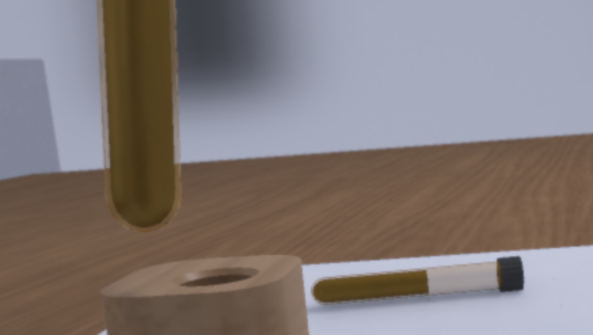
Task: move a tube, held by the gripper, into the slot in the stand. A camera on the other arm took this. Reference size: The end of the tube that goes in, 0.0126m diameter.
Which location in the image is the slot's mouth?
(215, 276)
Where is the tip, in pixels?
(145, 231)
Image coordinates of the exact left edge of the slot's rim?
(176, 281)
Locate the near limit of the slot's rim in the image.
(217, 283)
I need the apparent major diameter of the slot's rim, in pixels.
77 px
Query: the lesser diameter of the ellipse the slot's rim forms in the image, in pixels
14 px
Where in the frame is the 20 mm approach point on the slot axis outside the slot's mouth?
(201, 167)
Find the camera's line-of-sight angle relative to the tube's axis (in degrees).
83°
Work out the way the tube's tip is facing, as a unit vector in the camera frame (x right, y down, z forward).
[-0.01, 0.98, 0.18]
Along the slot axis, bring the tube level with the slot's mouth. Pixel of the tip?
(153, 290)
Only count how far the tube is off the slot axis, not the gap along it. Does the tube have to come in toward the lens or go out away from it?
out
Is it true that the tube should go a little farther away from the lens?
Yes
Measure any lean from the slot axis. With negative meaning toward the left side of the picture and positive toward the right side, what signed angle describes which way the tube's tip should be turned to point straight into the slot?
+6°
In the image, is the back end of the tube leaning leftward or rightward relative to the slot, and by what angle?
Rightward, 6°
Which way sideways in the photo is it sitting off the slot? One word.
left
